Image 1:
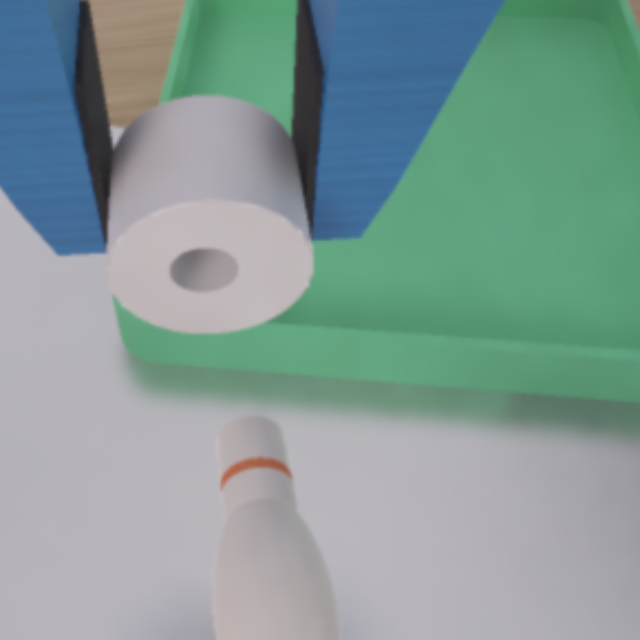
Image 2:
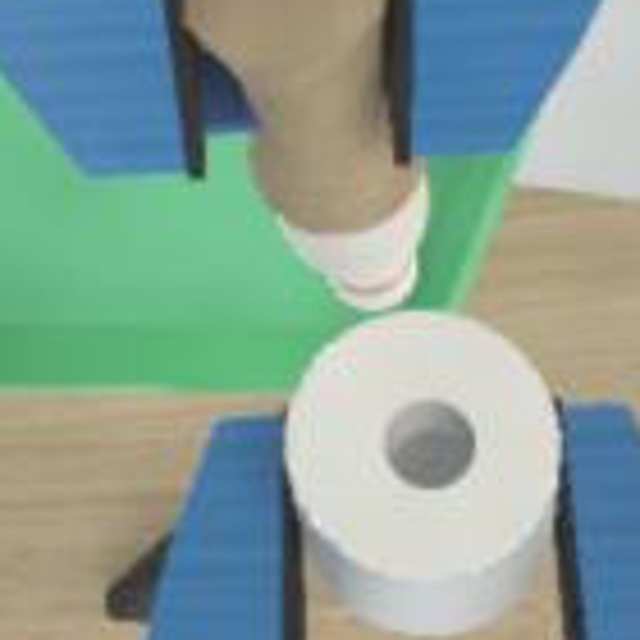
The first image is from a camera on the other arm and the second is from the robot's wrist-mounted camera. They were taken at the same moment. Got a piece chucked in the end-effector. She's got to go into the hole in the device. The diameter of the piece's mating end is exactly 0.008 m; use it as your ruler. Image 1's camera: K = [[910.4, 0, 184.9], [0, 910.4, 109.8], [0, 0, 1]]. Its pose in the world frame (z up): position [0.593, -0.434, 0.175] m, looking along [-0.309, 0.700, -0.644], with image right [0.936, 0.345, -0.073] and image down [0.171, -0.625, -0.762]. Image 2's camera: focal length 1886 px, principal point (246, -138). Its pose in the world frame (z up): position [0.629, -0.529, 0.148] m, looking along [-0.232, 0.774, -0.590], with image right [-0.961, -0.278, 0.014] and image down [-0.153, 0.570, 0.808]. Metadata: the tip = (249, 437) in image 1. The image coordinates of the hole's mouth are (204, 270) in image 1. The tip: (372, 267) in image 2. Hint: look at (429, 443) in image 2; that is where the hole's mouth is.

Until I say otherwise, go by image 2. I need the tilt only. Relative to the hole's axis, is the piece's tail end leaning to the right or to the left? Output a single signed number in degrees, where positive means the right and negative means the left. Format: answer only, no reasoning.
-3

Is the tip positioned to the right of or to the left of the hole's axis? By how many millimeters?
Left, 3.8 mm

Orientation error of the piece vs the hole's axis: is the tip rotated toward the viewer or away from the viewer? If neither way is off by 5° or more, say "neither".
Away

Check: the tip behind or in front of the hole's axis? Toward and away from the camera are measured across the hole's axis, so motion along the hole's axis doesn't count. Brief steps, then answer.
Image 2: tip at (372, 267), hole at (429, 443)
Image 1: tip at (249, 437), hole at (204, 270)
Let g be the gap along the axis, d the offset away from image 2's camera, and s the offset to the right in image 2
s ≈ -3.8 mm
In image 2 it looks 15.2 mm out along the axis: 0.34 g + 0.94 d + 0.03 s = 15.2
In image 1 it looks 19.3 mm out along the axis: 0.78 g + 0.63 d + 0.03 s = 19.3
Solving: g = 16.6 mm, d = 10.3 mm
Answer: Behind
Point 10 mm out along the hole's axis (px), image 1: (207, 339)
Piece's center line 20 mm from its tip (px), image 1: (275, 609)
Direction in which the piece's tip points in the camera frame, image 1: [-0.06, -0.53, 0.84]
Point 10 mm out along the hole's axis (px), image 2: (427, 403)
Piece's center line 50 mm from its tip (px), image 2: (308, 52)
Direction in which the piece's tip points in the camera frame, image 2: [0.14, 0.47, 0.87]
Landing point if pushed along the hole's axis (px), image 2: (380, 341)
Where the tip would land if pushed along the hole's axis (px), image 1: (239, 318)

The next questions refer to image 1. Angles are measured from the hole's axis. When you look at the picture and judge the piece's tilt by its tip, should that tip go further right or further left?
The tip should go further right.

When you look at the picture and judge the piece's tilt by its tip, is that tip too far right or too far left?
The tip is too far left.
